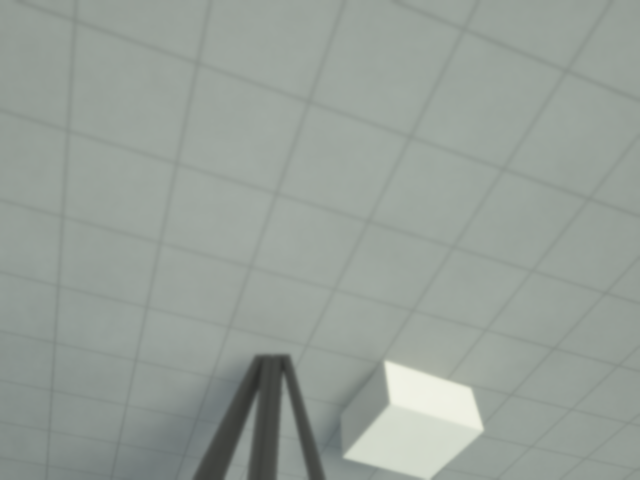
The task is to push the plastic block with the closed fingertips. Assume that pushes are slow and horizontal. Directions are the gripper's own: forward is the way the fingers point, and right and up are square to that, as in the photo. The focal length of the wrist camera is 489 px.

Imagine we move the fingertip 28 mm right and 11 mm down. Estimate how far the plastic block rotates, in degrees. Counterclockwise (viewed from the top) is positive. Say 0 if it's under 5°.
-36

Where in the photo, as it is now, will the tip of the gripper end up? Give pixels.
[415, 394]
